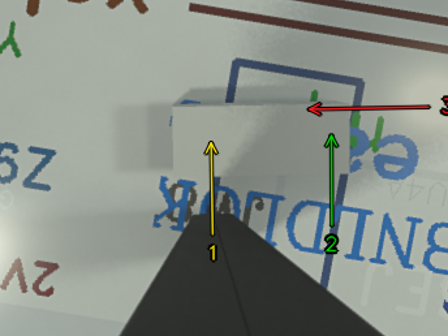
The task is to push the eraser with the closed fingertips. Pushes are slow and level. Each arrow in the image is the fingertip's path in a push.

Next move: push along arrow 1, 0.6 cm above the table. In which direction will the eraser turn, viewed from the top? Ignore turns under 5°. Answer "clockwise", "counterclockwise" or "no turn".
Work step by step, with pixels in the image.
The push goes from (212, 234) to (211, 142).
In the image, it goes mostly up.
The center of mass is at (257, 137).
The push's line passes left of the center of mass.
Pushing up, left of the center of mass, turns it clockwise.
Answer: clockwise
